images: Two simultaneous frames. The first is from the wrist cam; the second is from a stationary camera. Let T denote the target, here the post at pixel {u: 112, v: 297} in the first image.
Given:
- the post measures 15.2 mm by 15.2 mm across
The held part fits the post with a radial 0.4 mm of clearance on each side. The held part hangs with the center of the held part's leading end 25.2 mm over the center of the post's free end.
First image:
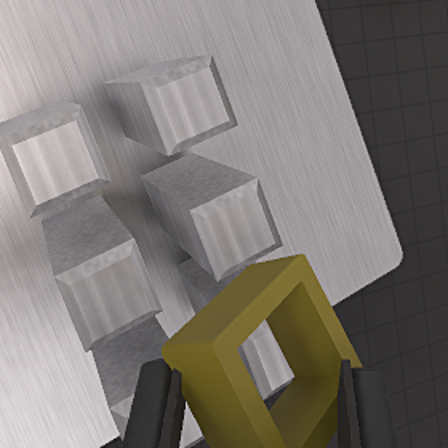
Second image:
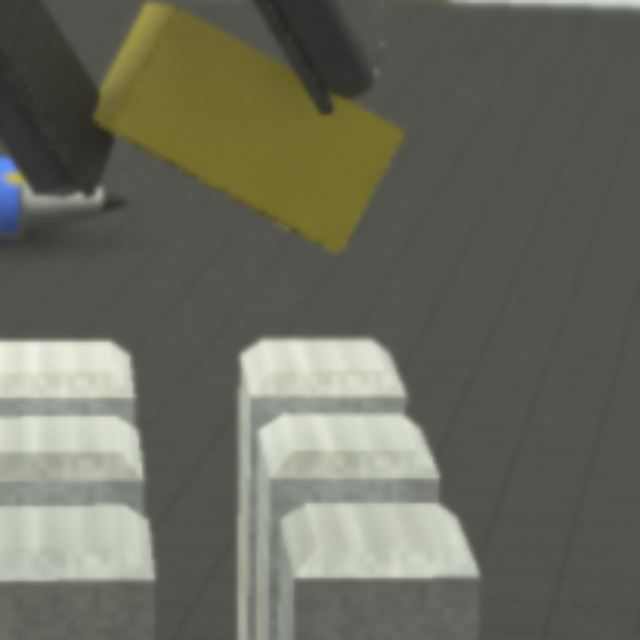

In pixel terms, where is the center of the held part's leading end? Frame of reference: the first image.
(242, 366)
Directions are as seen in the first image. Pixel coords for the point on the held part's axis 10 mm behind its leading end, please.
(289, 363)
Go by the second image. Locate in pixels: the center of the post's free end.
(57, 434)
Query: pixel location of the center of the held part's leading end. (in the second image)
(208, 185)
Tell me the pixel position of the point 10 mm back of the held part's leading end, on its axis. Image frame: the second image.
(263, 82)
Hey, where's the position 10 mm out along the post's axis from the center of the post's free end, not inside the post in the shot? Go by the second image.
(57, 327)
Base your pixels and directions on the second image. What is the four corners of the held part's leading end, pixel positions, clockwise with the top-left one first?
(83, 118), (108, 130), (341, 256), (298, 234)
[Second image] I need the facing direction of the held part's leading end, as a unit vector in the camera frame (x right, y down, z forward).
[-0.47, 0.88, 0.04]
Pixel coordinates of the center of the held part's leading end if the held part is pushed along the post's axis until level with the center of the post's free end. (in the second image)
(205, 465)
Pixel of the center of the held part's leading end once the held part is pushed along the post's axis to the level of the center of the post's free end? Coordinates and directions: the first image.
(196, 310)
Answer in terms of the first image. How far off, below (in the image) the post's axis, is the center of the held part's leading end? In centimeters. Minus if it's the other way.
0.43
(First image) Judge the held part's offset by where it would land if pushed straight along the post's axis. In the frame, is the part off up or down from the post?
down
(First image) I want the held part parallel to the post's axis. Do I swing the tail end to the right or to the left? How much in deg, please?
left, 22.4°
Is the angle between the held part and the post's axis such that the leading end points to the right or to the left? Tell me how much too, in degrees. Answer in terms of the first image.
left, 22.4°
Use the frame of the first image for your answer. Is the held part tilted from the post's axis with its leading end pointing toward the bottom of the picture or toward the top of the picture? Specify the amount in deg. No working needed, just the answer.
down, 19.3°
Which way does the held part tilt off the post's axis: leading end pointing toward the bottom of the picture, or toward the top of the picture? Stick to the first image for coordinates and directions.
down
